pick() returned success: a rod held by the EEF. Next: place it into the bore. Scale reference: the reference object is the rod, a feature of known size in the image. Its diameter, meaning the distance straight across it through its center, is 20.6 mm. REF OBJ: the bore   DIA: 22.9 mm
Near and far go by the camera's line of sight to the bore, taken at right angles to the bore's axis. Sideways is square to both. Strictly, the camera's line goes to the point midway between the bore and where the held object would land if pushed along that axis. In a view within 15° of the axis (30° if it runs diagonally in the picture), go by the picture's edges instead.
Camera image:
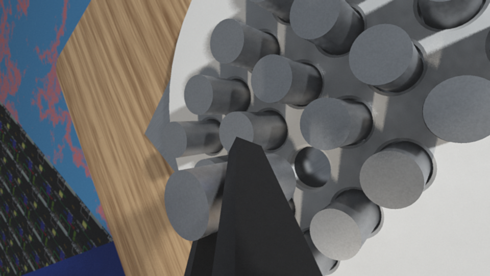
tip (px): (273, 179)
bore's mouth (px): (308, 168)
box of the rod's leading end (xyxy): [254, 154, 295, 204]
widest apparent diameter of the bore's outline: 44 px
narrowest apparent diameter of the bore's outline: 40 px
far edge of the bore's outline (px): (290, 175)
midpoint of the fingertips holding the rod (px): (229, 176)
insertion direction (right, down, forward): [0.57, -0.08, 0.82]
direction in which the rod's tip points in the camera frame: [0.65, -0.07, 0.76]
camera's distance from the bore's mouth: 15.7 cm
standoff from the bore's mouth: 40.1 mm
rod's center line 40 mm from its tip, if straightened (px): (206, 204)
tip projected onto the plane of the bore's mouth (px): (312, 165)

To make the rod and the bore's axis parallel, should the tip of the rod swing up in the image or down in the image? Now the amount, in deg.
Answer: up, 2.4°

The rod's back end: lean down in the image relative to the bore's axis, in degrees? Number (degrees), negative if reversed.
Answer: -2.4

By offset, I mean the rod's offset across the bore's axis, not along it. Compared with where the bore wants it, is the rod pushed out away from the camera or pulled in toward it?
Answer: Pulled in

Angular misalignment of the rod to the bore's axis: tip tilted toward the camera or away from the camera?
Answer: toward
